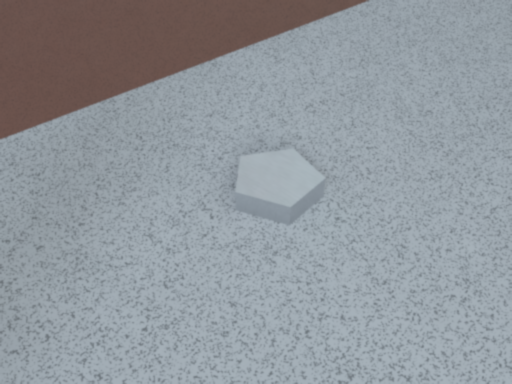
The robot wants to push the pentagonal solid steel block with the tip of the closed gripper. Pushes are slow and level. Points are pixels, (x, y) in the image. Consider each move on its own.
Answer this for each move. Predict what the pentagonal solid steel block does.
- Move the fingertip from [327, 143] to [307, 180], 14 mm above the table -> It slides, and turns clockwise by about 15° (seen from above).
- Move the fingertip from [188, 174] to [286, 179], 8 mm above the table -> It slides, and turns clockwise by about 20° (seen from above).
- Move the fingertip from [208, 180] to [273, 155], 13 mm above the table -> It slides, and turns clockwise by about 40° (seen from above).
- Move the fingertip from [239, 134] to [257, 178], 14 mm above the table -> It slides, and turns counterclockwise by about 35° (seen from above).
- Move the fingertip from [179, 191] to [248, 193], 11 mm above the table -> It slides, and turns counterclockwise by about 15° (seen from above).
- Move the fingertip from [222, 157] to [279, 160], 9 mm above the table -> It slides, and turns clockwise by about 35° (seen from above).
